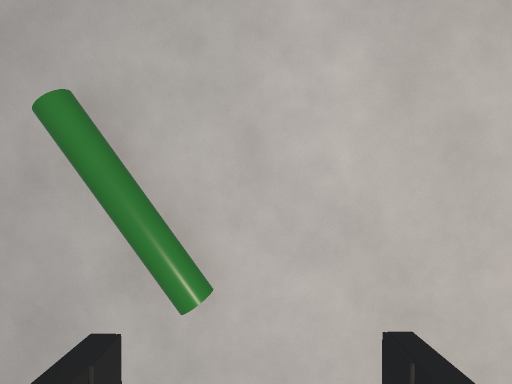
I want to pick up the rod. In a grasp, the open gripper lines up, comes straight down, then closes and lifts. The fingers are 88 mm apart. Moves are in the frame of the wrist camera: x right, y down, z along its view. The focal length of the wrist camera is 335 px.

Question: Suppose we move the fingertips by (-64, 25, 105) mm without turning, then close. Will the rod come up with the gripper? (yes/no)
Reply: no

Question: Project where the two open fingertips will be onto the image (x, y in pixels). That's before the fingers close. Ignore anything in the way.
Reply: (88, 317) and (223, 317)

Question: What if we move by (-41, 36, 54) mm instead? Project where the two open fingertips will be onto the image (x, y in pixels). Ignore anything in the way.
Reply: (84, 377) and (260, 375)

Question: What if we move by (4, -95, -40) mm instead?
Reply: (65, 17) and (466, 18)

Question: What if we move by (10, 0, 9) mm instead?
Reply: (159, 347) and (399, 345)
